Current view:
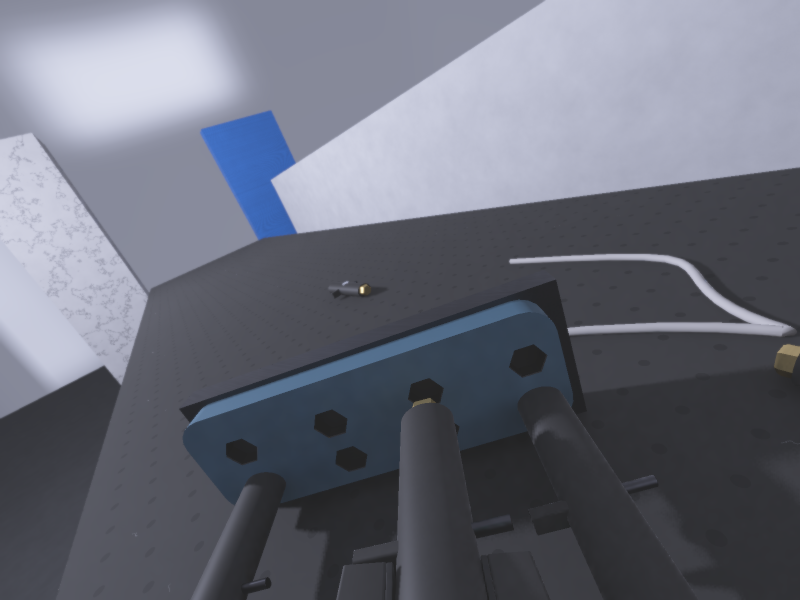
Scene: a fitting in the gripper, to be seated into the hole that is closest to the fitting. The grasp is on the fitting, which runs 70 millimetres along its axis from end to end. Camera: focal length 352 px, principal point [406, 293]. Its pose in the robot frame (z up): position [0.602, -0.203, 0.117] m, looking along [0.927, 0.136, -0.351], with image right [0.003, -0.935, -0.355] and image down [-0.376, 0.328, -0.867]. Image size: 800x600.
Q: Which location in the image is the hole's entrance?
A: [425, 393]
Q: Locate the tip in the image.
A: [426, 411]
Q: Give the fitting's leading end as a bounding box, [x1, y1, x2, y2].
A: [411, 398, 441, 423]
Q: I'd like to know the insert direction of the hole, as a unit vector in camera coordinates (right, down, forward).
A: [-0.01, -0.37, 0.93]
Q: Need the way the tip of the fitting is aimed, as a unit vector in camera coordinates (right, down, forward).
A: [0.01, -0.30, 0.95]
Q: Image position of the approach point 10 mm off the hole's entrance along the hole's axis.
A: [427, 413]
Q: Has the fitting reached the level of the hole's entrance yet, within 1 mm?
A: no
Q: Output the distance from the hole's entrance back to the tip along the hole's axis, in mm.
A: 11 mm
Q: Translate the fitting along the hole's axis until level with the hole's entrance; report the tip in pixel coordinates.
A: [424, 390]
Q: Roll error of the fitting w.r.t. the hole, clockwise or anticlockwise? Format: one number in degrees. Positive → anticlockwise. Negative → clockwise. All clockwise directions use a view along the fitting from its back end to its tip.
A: -3
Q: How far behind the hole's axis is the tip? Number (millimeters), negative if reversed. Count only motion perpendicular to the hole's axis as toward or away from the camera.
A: -2
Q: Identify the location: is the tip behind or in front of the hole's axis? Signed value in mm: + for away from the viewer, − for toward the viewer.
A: -2
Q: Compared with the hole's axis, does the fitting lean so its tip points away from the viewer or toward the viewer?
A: away
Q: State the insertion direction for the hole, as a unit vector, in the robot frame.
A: [1.00, 0.01, 0.00]
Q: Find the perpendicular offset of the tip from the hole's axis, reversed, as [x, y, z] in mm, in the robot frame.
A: [0.0, 0.1, -1.5]
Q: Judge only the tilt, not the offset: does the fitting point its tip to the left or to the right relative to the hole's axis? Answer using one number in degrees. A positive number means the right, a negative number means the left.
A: 1
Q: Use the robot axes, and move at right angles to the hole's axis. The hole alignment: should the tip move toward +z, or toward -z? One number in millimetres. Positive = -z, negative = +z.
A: 2
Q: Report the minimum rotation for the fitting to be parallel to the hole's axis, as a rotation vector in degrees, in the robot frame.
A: [0, -4, 0]
